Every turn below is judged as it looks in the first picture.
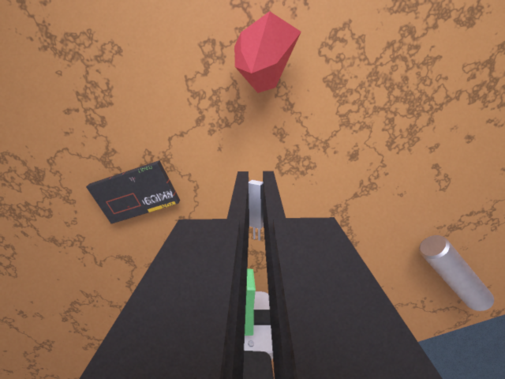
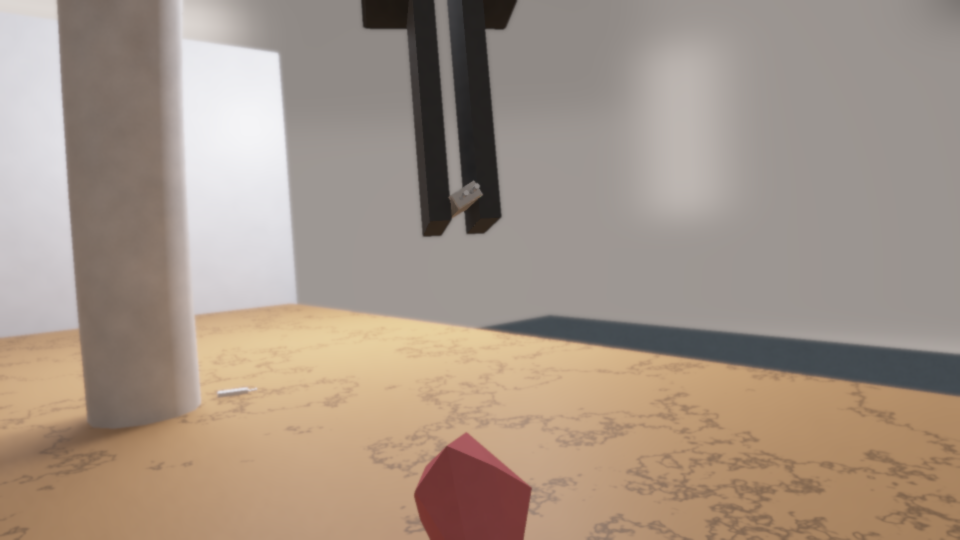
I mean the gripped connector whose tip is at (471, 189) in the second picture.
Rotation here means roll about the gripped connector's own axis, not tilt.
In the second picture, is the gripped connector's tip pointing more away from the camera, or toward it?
Toward
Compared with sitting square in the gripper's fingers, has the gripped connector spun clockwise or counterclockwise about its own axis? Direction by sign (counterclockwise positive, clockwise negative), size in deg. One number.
-29
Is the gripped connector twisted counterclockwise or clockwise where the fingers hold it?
Clockwise
